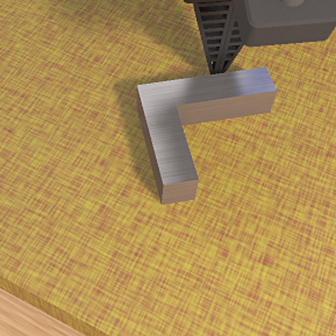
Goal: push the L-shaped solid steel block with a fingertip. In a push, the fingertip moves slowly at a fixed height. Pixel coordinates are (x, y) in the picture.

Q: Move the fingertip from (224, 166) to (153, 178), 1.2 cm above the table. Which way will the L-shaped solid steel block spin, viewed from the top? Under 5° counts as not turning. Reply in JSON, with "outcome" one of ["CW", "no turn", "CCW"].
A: {"outcome": "CW"}
